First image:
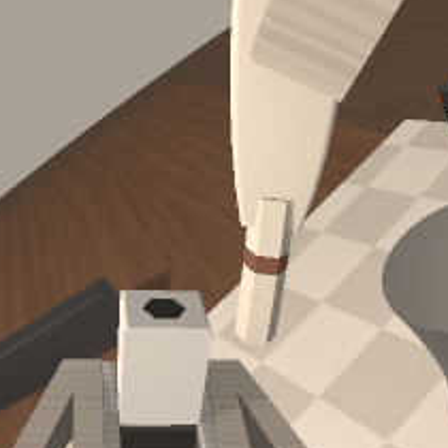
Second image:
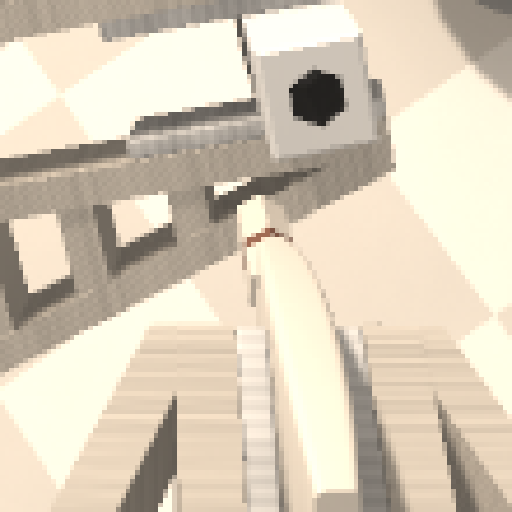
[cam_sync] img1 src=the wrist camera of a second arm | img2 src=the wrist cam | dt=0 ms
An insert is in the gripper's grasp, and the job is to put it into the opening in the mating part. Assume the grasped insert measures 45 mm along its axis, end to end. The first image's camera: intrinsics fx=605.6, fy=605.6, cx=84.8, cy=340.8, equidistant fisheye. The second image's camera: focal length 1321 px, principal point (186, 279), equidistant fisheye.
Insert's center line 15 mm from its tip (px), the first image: (274, 191)
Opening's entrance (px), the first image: (164, 308)
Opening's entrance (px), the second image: (317, 98)
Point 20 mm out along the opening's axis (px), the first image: (177, 122)
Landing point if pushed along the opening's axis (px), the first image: (254, 341)
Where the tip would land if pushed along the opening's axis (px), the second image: (258, 215)
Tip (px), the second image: (259, 218)

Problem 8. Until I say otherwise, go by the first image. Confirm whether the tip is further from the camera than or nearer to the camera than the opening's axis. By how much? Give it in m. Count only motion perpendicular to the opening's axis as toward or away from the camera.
0.0040 m nearer

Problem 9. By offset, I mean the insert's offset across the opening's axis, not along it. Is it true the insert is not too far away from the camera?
Yes
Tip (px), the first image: (255, 335)
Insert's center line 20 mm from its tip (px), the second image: (283, 321)
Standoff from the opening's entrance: 0.0007 m

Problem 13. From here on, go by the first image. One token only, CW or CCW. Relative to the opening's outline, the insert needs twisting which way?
CCW

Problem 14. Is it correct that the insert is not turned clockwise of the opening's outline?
No
